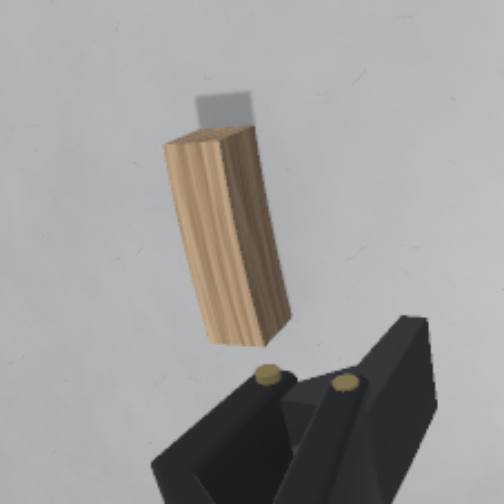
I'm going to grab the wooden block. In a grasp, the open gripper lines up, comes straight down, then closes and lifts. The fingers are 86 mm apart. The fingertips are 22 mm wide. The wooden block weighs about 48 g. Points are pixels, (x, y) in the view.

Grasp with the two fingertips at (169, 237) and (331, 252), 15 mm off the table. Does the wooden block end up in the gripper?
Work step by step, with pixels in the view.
Way in: clear.
The fingers overlap it by 13 mm from their tips.
Width at the pads: 30 mm
Once gripped, the pads press on it head-on.
Weight: about 48 g
Center of mass: (228, 236), 3 mm horizontally from the middle of where it's gripped
The pads can hold that.
Answer: Yes.
